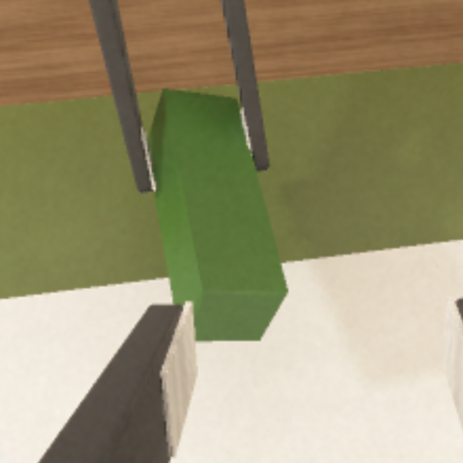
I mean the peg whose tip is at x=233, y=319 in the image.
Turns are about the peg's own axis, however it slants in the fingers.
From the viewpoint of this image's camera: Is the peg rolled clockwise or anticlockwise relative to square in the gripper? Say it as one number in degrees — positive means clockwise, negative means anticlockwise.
24
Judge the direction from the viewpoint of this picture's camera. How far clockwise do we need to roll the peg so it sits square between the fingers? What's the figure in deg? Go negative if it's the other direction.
-24
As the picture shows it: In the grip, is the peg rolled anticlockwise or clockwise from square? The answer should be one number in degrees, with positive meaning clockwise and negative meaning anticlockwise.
24
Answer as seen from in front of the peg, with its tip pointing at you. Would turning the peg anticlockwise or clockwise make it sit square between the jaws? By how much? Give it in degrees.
anticlockwise, 24 degrees
